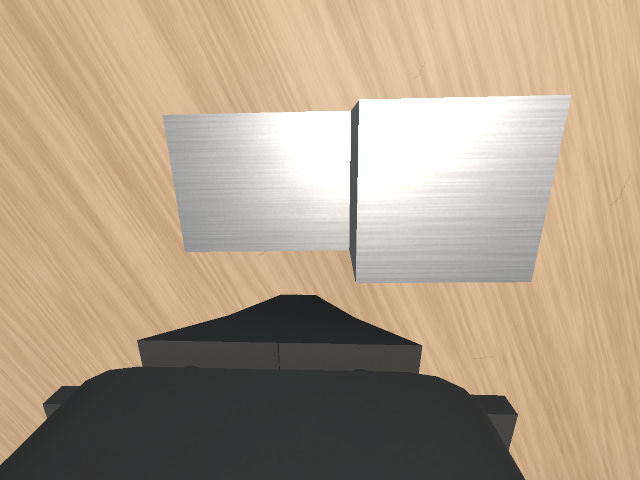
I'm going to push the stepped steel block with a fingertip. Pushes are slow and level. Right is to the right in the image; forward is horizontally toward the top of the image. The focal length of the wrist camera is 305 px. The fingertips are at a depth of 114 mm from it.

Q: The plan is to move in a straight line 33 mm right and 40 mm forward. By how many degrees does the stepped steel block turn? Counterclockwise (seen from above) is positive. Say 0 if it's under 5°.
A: 24

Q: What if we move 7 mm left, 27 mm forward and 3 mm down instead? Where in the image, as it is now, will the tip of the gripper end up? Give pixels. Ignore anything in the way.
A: [278, 237]

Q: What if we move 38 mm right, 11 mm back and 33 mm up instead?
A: [424, 406]
